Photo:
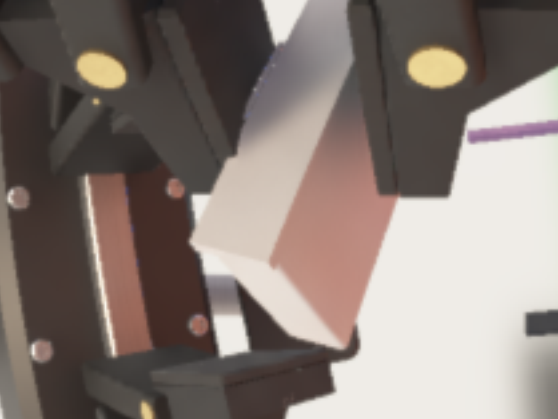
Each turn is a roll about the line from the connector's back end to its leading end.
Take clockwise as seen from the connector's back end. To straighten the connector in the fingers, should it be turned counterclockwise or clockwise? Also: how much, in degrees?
Counterclockwise, 15°
